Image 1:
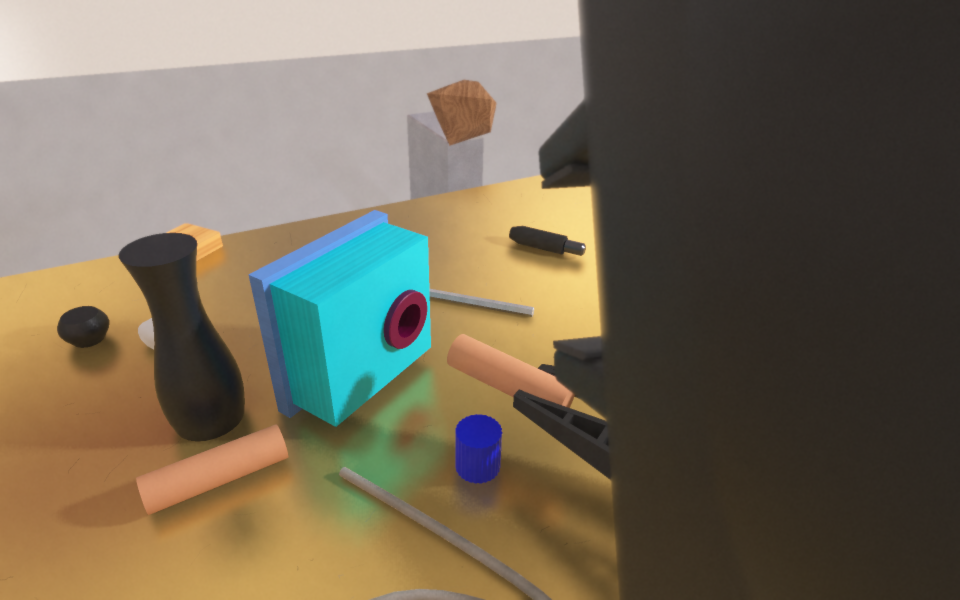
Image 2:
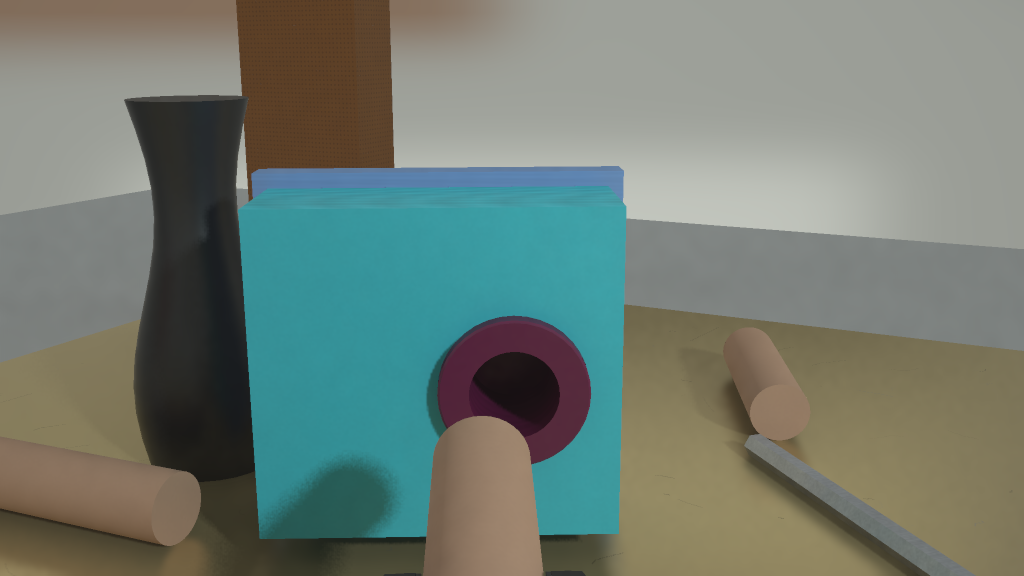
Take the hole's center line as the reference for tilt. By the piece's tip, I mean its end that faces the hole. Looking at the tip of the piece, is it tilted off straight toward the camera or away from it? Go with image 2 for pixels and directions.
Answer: Toward
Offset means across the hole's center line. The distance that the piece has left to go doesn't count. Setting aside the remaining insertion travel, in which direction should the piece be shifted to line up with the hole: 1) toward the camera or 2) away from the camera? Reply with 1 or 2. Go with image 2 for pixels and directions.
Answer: 2
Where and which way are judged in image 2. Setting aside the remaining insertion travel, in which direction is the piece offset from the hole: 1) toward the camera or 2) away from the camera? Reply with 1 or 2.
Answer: 1
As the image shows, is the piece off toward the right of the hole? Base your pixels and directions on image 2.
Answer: No
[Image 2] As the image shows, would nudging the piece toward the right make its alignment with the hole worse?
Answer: No
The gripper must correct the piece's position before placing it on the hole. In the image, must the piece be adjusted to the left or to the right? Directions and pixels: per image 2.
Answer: To the right
